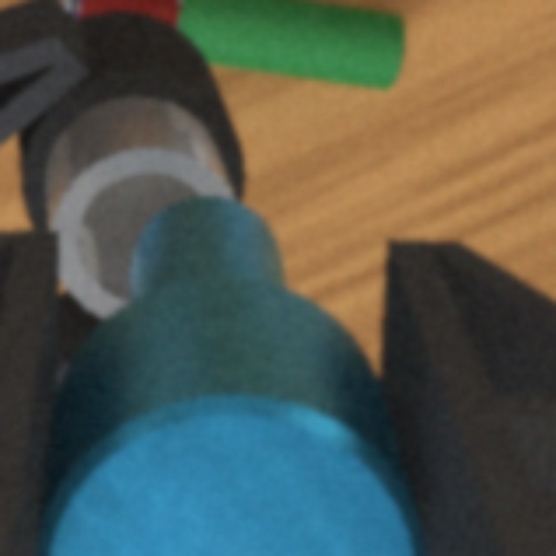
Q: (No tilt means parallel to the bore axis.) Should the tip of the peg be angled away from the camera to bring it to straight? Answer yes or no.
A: no
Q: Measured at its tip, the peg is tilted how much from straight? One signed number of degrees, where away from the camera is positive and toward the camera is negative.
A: +4°
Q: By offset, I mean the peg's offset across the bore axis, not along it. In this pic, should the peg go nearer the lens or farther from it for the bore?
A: Farther
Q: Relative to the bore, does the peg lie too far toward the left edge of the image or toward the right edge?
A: It lies too far toward the right edge.
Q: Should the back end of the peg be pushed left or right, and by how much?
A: Right, 4°
